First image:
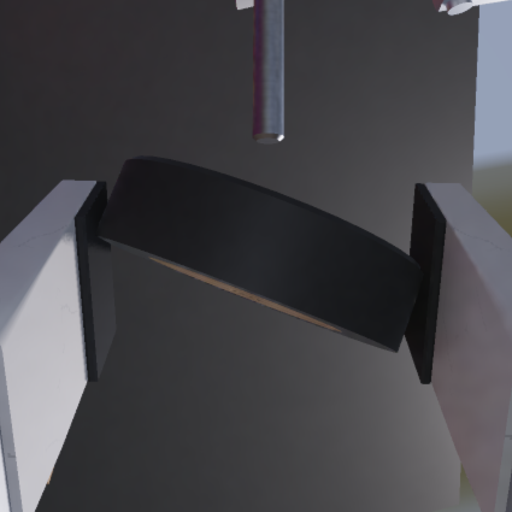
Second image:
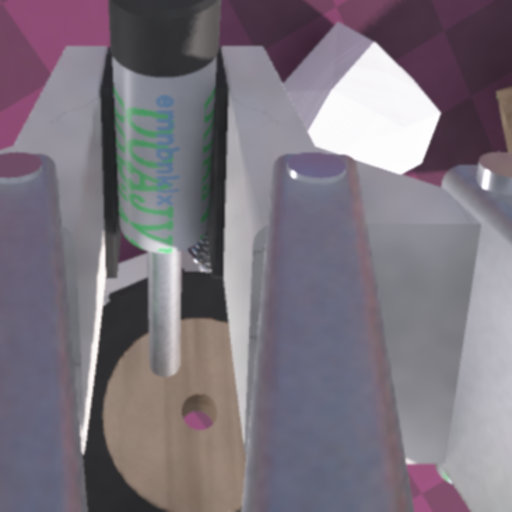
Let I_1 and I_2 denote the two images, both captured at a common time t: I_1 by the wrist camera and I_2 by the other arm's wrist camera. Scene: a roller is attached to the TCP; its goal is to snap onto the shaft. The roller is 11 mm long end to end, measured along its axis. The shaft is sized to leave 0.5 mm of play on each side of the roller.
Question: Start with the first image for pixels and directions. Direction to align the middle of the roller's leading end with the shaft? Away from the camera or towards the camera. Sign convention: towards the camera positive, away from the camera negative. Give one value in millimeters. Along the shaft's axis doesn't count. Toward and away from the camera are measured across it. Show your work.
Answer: The first image: leading end at (273, 217), shaft at (267, 141)
The second image: leading end at (199, 411), shaft at (164, 366)
Let g be the gap along the axis, d the offset away from the first image's camera, and s the offset to the right in the first image
s ≈ 0.9 mm
In the first image it looks 10.7 mm out along the axis: 0.97 g + 0.25 d = 10.7
In the second image it looks 5.2 mm across the axis (right is positive): 1.0 d + 0.02 s = 5.2
Solving: g = 9.7 mm, d = 5.2 mm
So: 5.2
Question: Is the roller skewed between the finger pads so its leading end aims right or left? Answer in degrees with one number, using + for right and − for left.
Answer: 21
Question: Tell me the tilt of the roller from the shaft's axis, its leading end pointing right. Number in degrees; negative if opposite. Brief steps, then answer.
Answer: Leading end at (273, 217)
10 mm back along its center line: (248, 284)
If it were straight, that would be at (273, 289)
The difference has a component of 25.4 px left
At about 7.23 px/mm, that's 25.4 / 7.23 = 3.5 mm
Its rear end leans asin(3.5 / 10) = 20° that way, so its leading end points right
So: 20
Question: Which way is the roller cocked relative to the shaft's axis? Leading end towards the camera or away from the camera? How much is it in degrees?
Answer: 1° towards
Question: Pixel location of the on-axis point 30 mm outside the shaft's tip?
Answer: (266, 366)
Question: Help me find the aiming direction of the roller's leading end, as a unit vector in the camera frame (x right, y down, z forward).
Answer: [0.36, -0.92, 0.15]
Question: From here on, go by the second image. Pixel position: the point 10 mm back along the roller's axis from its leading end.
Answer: (197, 426)
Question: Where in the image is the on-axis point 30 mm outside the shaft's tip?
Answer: (164, 480)
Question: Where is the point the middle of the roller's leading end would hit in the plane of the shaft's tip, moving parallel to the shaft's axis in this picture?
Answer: (201, 371)
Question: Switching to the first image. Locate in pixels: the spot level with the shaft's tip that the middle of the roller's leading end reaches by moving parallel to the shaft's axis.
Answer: (274, 150)
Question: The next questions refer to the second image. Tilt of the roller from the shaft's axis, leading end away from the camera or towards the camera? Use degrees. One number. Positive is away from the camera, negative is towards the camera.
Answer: -21
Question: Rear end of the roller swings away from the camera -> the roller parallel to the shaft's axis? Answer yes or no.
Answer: No
